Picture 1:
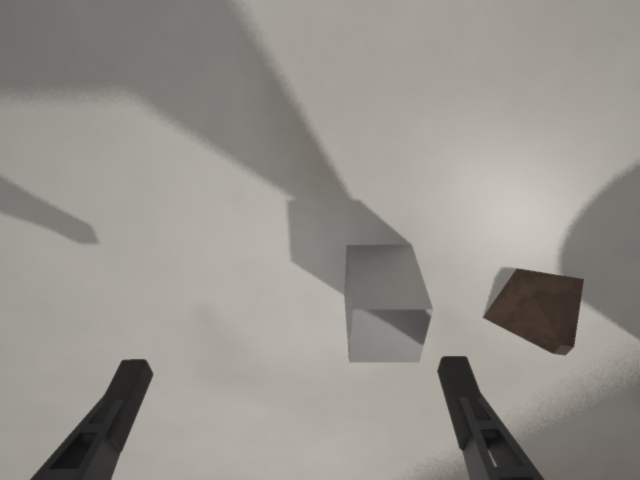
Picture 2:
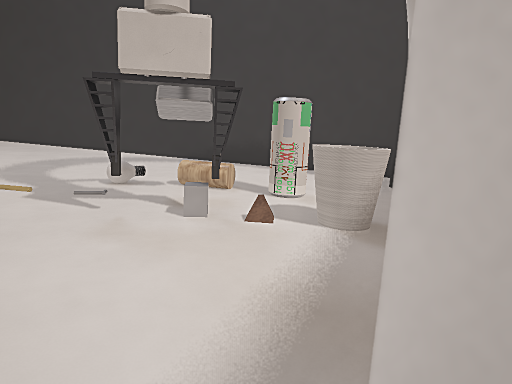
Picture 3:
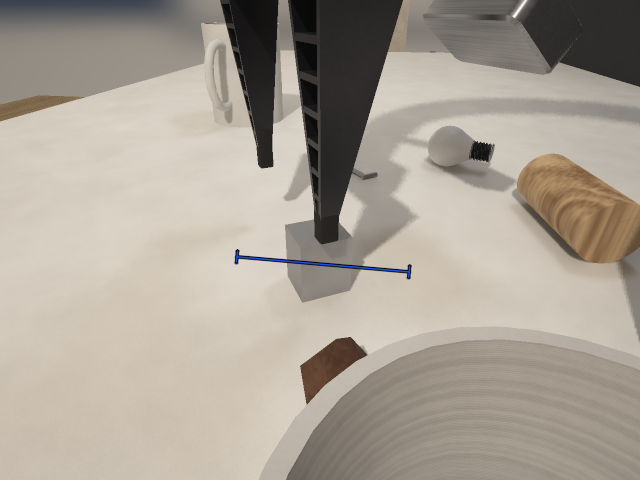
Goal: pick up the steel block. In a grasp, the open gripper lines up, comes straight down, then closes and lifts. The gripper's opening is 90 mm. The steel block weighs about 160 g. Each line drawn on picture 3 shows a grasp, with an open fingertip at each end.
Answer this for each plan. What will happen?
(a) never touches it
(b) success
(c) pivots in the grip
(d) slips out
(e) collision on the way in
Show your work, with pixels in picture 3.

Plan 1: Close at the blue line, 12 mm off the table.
Open fingertips: (236, 256) and (409, 271)
Way in: clear.
The fingers overlap it by 20 mm from their tips.
Width at the pads: 32 mm
Once gripped, the pads press on it about 15° from head-on.
Weight: about 160 g
Center of mass: (318, 258), 1 mm horizontally from the middle of where it's gripped
The pads can hold that.
Answer: b
